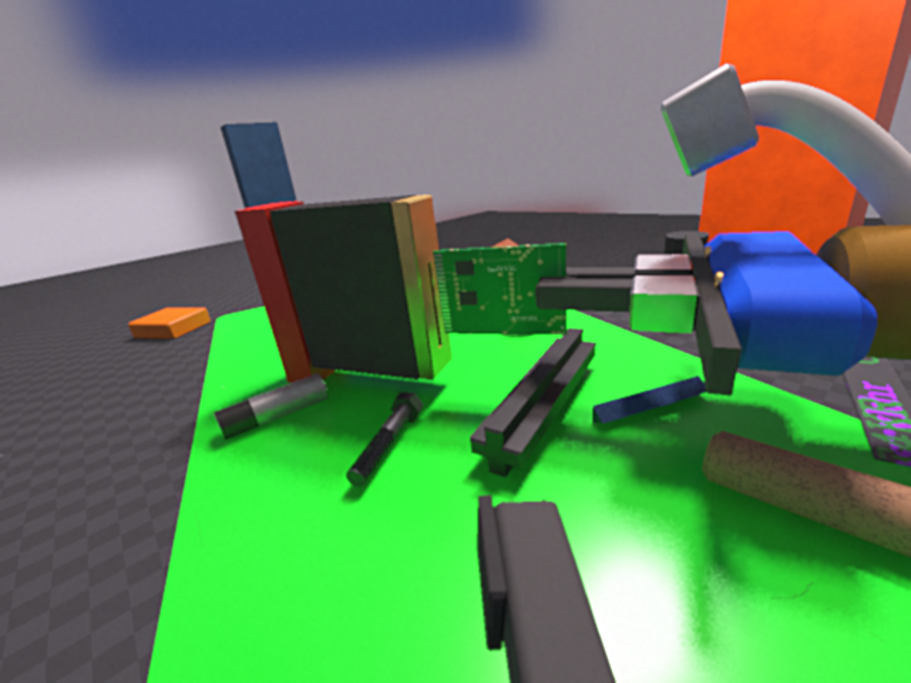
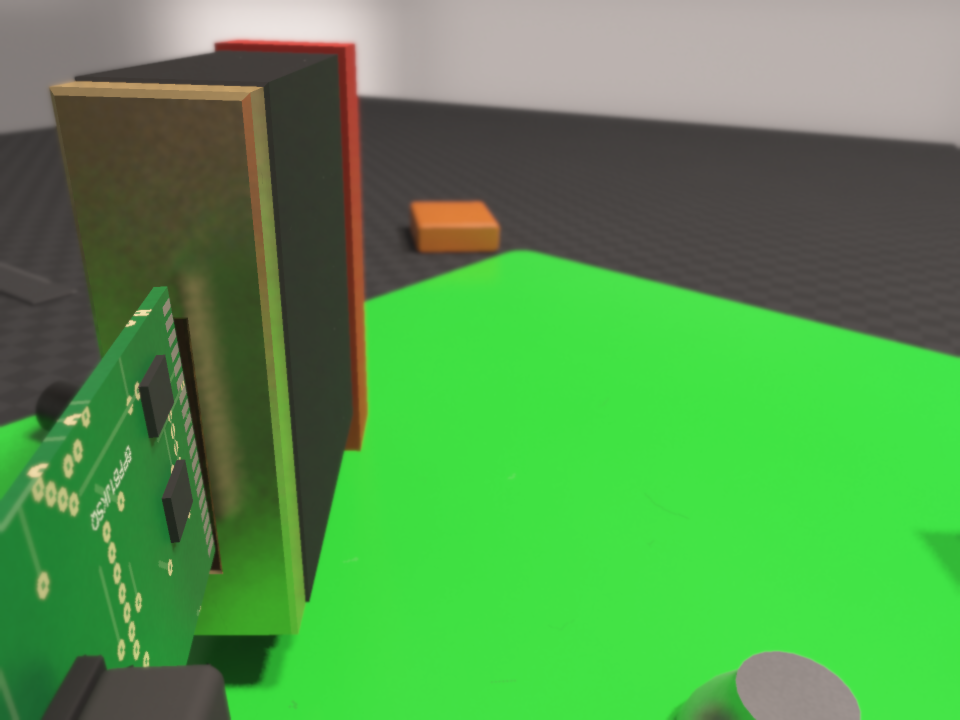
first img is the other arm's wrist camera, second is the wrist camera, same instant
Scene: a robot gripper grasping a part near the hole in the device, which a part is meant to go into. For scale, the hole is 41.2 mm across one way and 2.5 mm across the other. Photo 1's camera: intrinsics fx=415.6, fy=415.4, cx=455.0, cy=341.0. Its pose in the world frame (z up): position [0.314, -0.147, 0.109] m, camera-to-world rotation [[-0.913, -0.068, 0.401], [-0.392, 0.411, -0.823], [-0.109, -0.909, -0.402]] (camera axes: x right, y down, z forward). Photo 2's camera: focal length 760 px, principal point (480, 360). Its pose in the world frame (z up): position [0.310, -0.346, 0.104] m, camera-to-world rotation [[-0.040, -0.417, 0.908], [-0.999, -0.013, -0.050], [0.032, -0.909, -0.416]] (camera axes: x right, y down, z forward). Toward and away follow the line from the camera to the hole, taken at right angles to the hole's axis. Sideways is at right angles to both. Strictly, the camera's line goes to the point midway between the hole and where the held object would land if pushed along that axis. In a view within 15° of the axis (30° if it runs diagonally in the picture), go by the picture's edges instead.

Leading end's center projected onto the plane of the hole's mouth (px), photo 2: (193, 418)
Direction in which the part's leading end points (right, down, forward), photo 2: [-0.15, -0.41, 0.90]
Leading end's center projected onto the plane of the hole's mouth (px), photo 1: (433, 293)
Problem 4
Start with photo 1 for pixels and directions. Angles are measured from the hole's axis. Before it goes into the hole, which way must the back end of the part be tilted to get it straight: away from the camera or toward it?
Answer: The back end must be tilted 6° toward the camera.
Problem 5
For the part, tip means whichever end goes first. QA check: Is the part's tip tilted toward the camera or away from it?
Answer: The tip is tilted 6° toward the camera.
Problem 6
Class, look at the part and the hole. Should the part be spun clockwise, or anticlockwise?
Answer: clockwise
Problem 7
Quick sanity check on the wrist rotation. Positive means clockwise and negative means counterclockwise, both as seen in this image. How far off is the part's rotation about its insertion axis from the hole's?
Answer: -2°
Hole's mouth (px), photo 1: (435, 306)
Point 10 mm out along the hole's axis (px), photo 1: (454, 307)
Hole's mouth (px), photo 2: (195, 456)
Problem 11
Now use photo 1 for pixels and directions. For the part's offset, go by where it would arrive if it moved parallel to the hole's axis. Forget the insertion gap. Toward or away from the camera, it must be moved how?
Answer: Away from the camera
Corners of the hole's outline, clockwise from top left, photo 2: (165, 319), (185, 320), (220, 572), (203, 572)
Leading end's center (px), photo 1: (439, 293)
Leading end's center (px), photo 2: (187, 428)
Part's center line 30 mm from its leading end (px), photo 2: (128, 578)
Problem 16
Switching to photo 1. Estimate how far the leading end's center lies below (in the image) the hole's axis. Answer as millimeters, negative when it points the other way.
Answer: -5.8
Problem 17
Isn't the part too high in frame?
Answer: Yes
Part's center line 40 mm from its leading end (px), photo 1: (525, 292)
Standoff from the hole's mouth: 2.8 mm
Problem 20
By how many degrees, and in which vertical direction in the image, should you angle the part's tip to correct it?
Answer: 2° up
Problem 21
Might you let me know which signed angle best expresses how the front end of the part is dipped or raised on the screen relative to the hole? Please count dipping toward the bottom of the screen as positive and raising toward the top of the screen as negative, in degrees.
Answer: +2°
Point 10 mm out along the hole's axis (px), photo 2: (171, 497)
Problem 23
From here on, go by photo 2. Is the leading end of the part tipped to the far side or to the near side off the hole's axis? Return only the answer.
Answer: Far side
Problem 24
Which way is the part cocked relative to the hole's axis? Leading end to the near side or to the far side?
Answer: Far side
